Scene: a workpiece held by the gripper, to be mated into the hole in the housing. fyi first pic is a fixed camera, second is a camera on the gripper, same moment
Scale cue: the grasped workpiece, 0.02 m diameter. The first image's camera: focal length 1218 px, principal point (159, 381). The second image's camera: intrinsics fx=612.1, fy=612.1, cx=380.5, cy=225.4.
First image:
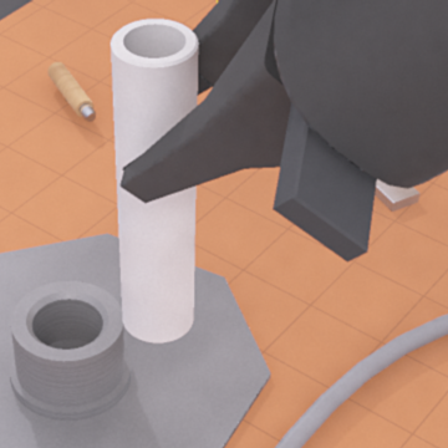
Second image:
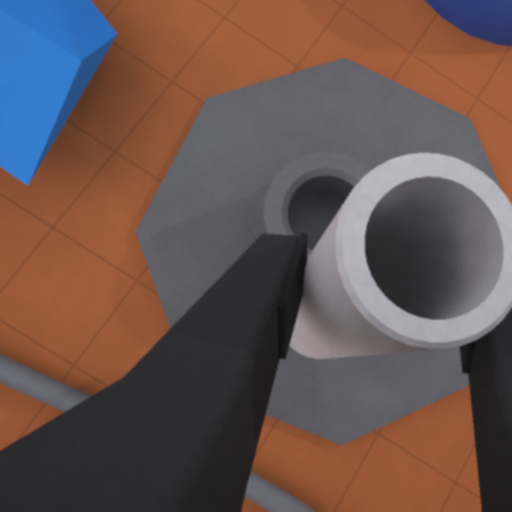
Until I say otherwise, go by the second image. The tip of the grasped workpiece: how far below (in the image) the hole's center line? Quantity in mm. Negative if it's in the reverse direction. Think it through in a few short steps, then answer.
Bottom at (320, 315), hole at (328, 212)
Gap along the axis ≈ 6.4 mm
Pushed straight in, it lands at (317, 317)
Its miss has a component of 104.6 px down in the image
Scale that way ≈ 3.97 px/mm
Offset = 104.6 / 3.97 = 26.3 mm
Final answer: +26.3
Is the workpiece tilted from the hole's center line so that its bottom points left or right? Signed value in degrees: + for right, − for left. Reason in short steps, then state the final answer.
Bottom at (320, 315)
50 mm back along its center line: (361, 290)
If it were straight, that would be at (358, 297)
The difference has a component of 3.7 px right
At about 6.25 px/mm, that's 3.7 / 6.25 = 0.6 mm
Its top leans asin(0.6 / 50) = 1° that way, so its bottom points left
Final answer: -1
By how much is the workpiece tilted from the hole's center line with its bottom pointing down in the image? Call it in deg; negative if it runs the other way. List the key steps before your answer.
Bottom at (320, 315)
50 mm back along its center line: (361, 290)
If it were straight, that would be at (358, 297)
The difference has a component of 6.7 px up in the image
At about 6.36 px/mm, that's 6.7 / 6.36 = 1.1 mm
Its top leans asin(1.1 / 50) = 1° that way, so its bottom points down in the image
Final answer: +1
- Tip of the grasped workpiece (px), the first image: (158, 317)
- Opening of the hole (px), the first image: (67, 319)
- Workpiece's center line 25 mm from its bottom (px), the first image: (157, 249)
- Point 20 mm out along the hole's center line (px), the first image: (64, 268)
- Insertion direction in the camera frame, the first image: [-0.01, 0.67, 0.74]
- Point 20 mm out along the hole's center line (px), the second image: (340, 193)
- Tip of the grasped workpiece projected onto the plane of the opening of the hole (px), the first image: (157, 333)
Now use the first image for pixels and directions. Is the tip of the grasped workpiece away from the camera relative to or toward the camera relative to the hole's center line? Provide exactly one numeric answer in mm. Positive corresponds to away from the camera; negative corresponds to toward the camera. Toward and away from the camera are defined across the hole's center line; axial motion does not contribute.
-6.2
